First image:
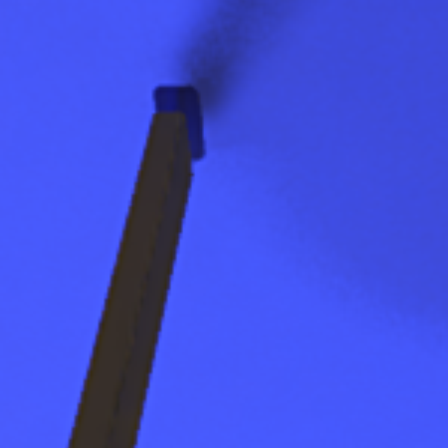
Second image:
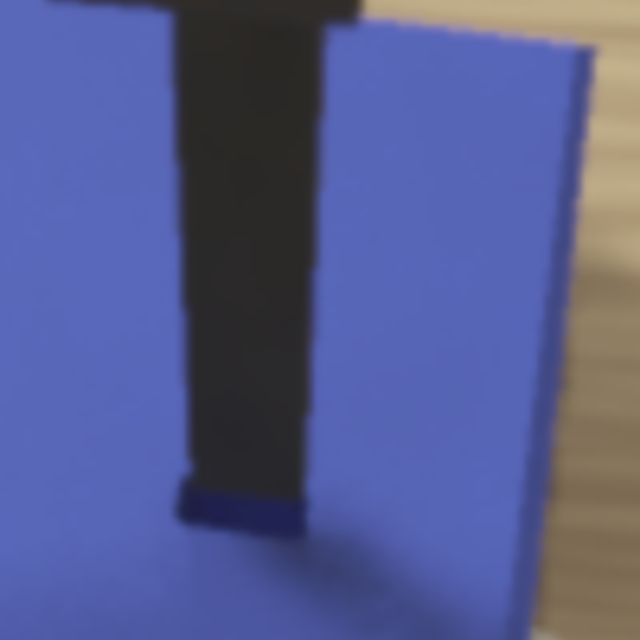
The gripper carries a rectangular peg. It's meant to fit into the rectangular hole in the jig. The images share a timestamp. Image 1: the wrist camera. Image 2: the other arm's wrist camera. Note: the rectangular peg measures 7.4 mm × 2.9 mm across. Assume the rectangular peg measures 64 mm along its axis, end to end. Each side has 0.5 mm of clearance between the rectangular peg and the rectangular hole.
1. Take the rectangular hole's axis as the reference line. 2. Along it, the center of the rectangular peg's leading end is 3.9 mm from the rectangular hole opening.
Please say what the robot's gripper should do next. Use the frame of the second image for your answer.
It's lined up and straight, so push it straight in.

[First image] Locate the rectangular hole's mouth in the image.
x=179, y=123

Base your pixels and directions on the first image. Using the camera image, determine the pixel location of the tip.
x=173, y=146

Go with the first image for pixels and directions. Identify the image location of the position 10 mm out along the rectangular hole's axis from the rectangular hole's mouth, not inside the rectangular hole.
x=163, y=192

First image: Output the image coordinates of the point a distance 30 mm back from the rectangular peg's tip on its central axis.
x=115, y=391

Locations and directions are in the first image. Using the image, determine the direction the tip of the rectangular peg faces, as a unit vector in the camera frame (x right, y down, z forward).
[0.00, -0.63, 0.78]

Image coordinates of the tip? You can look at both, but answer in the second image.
x=249, y=475

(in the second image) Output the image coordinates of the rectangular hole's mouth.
x=242, y=505

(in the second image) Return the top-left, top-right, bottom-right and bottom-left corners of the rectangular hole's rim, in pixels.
x=182, y=470, x=312, y=487, x=303, y=541, x=172, y=523

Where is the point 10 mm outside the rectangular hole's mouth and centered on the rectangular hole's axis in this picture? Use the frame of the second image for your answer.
x=242, y=424

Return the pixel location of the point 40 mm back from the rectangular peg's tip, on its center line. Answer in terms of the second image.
x=249, y=61

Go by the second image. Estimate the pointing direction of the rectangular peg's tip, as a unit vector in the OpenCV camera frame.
[-0.01, 0.46, 0.89]

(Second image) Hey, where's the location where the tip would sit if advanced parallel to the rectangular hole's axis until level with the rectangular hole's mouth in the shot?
x=249, y=506

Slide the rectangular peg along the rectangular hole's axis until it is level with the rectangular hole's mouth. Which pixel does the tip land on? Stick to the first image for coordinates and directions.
x=179, y=120
